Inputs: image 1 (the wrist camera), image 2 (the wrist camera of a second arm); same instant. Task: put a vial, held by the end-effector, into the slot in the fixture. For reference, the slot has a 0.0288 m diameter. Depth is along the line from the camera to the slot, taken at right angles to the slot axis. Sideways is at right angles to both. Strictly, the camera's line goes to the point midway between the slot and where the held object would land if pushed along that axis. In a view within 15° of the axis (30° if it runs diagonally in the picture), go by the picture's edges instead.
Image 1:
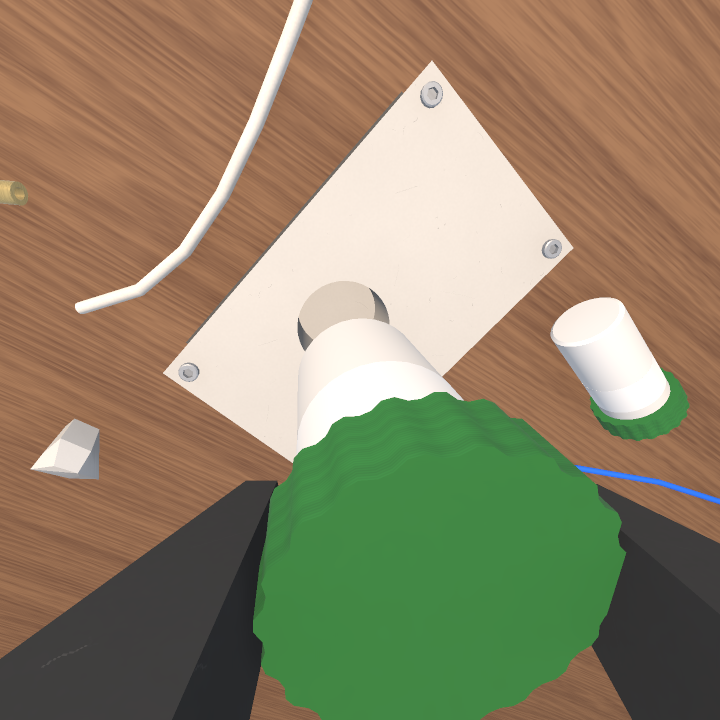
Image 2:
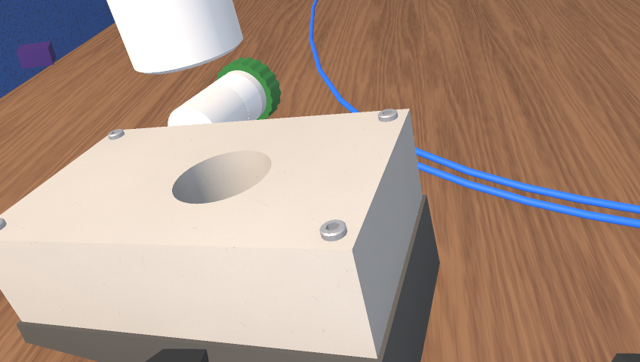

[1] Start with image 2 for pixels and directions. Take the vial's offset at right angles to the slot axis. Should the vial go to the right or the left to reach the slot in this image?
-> The left

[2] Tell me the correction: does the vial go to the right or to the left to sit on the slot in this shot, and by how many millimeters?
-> To the left, 3 millimeters
